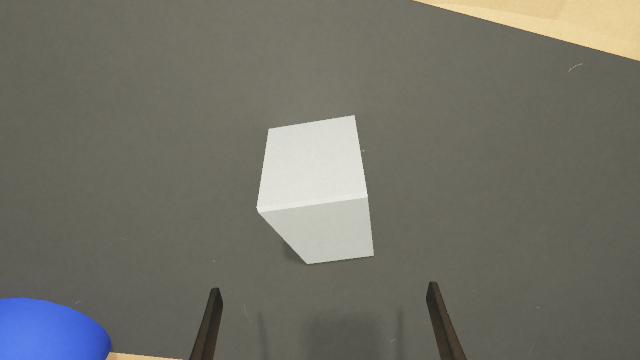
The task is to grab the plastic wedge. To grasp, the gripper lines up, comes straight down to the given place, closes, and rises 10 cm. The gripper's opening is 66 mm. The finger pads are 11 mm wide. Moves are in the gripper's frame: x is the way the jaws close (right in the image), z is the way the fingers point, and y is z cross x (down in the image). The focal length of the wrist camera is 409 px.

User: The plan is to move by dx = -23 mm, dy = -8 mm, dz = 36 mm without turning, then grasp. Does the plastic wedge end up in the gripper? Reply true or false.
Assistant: false

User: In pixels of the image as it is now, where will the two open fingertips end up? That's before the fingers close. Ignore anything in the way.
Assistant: (171, 203) and (346, 198)
